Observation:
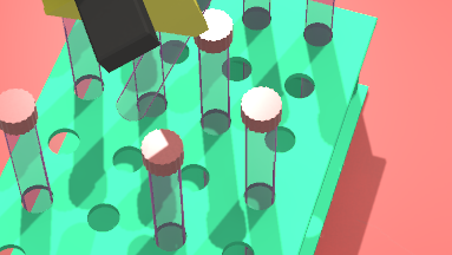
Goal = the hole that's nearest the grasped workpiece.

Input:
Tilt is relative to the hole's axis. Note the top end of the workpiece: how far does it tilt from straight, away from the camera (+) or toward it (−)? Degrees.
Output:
-4°

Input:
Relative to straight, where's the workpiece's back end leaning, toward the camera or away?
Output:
It's leaning toward the camera.

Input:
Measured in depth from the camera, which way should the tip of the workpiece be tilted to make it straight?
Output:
Toward the camera

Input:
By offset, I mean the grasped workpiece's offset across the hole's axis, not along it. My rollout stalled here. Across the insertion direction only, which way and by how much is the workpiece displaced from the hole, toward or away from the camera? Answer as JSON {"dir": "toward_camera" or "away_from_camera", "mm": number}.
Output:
{"dir": "toward_camera", "mm": 4.3}

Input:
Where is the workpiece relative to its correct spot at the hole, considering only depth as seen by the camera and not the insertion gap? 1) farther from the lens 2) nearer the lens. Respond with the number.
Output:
2

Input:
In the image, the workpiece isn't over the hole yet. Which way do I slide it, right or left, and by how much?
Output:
Left, 2.6 mm

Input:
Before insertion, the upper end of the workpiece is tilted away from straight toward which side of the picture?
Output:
Right

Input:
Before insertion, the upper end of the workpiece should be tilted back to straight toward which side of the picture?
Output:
Left

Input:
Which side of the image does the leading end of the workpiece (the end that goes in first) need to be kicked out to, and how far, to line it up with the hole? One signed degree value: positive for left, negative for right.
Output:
-19°
